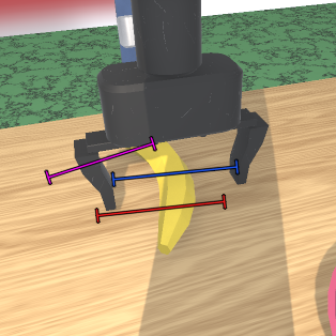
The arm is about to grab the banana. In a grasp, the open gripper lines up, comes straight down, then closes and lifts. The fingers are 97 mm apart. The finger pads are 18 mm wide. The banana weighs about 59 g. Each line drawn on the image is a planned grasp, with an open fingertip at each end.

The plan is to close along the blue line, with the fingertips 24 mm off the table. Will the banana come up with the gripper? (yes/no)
no
